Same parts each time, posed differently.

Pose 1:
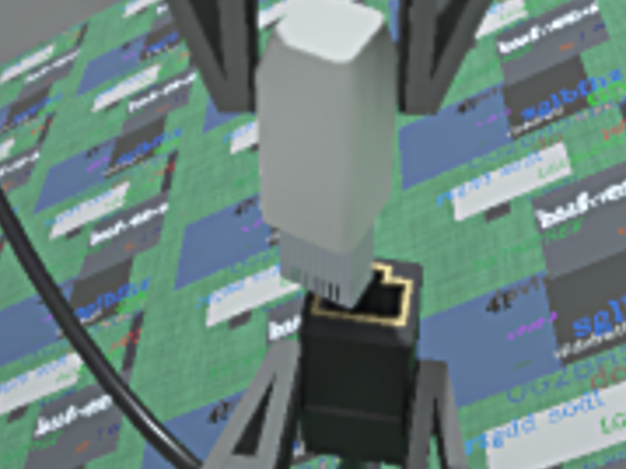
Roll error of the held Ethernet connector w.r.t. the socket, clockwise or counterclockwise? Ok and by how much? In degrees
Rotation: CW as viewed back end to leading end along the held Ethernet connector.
clockwise, 19°
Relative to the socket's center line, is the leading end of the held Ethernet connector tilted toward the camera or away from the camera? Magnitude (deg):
away, 3°
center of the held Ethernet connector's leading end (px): x=326, y=277
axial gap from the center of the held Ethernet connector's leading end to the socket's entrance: 0.24 cm

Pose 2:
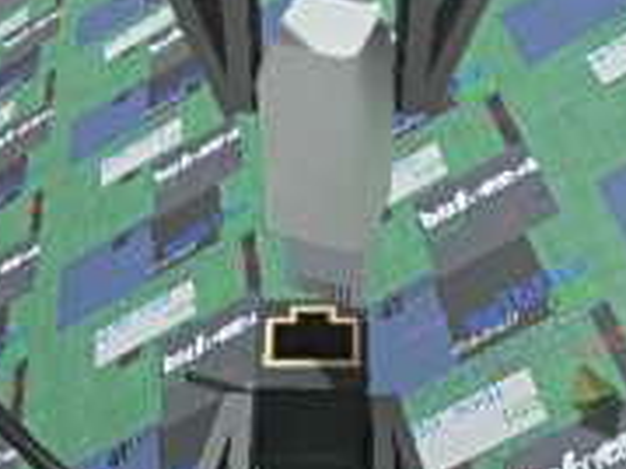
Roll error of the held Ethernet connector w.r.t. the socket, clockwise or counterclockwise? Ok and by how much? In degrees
clockwise, 20°
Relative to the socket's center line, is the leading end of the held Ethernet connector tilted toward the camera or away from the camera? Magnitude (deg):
away, 1°
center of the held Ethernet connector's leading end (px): x=333, y=282
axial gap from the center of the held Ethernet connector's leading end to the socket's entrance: 0.79 cm
